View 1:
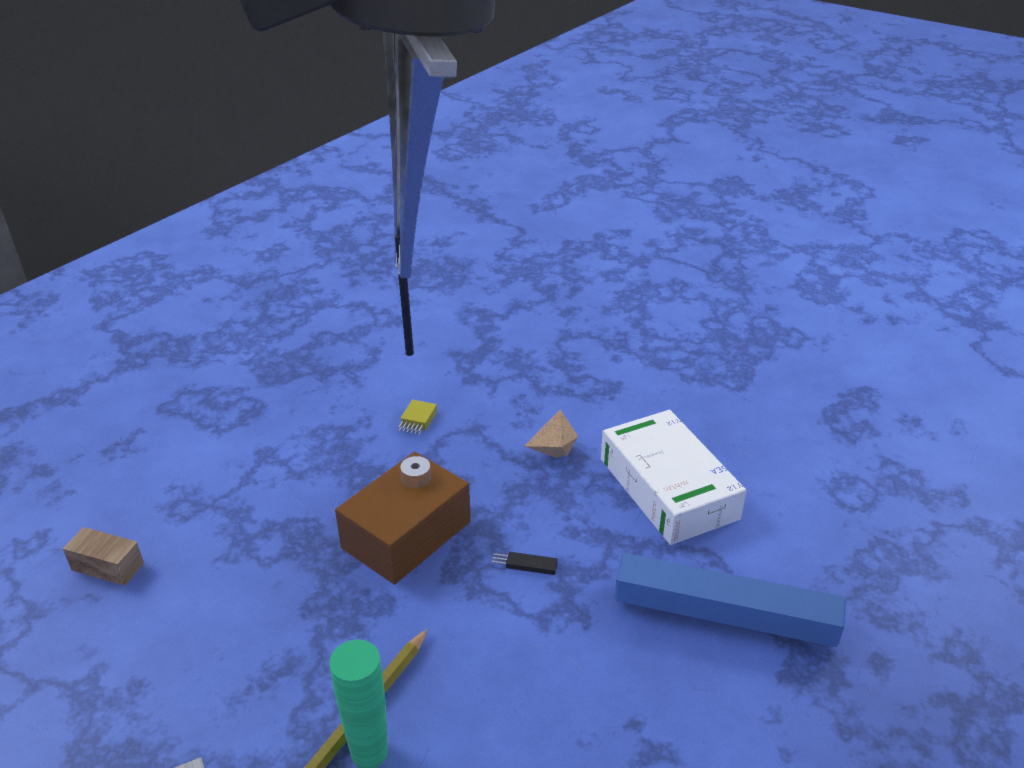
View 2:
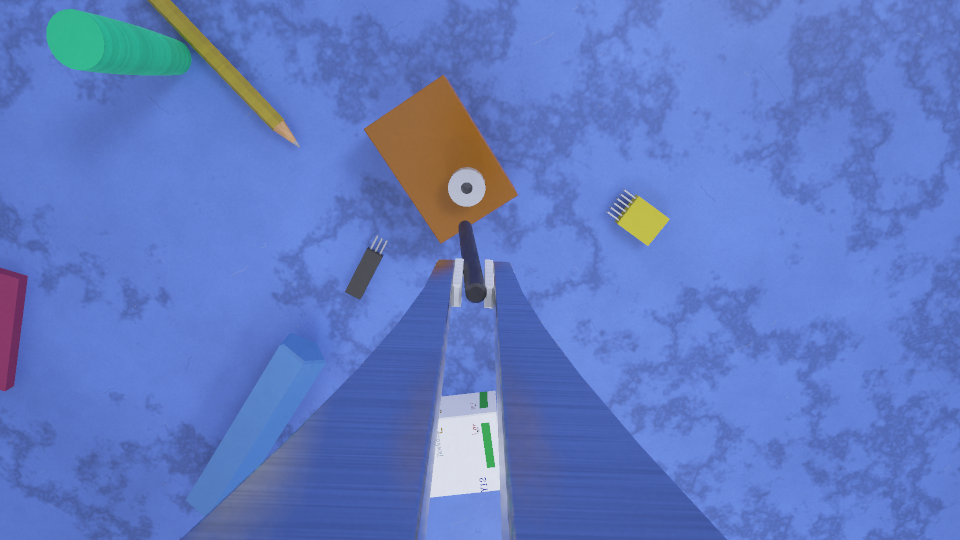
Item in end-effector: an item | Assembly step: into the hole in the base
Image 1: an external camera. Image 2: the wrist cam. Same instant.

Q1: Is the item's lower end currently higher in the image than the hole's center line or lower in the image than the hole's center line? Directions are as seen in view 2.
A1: Lower
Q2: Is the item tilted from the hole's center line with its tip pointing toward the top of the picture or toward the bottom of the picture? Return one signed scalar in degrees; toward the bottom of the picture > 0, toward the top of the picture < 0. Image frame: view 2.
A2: 0
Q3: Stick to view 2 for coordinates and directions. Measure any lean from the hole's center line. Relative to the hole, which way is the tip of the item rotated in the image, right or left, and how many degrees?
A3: Left, 3 degrees
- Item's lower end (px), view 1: (409, 354)
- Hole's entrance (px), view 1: (415, 466)
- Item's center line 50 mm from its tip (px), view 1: (401, 260)
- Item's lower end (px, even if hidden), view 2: (465, 226)
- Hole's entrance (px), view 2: (466, 188)
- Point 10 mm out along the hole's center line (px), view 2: (466, 191)
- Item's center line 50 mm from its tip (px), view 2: (473, 275)
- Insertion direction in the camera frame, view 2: [0.00, -0.27, 0.96]
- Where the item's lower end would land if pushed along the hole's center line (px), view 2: (469, 193)
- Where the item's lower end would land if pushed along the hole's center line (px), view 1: (418, 463)
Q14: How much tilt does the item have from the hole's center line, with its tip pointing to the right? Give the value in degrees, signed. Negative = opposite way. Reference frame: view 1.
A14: 0
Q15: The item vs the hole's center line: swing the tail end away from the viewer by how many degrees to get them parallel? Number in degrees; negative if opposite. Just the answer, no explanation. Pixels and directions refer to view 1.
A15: -3
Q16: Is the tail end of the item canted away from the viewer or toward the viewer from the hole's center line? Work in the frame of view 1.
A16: Away
